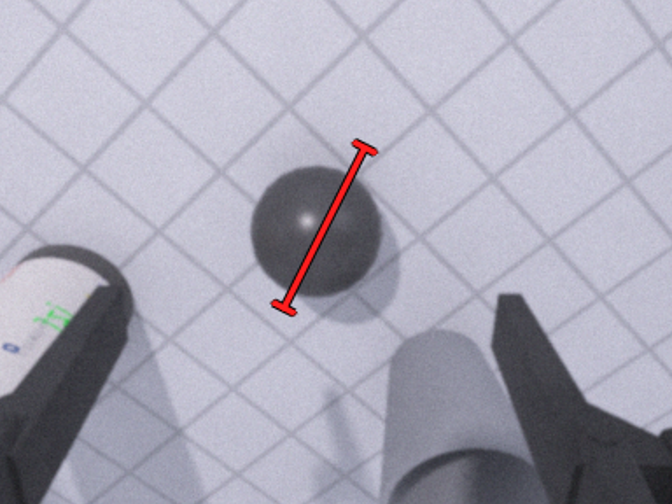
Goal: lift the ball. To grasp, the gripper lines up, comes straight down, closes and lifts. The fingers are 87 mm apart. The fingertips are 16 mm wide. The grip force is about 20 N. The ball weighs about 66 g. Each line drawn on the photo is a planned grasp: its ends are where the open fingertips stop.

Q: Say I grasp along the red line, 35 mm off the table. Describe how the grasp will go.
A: It's held firmly, and lifts cleanly.
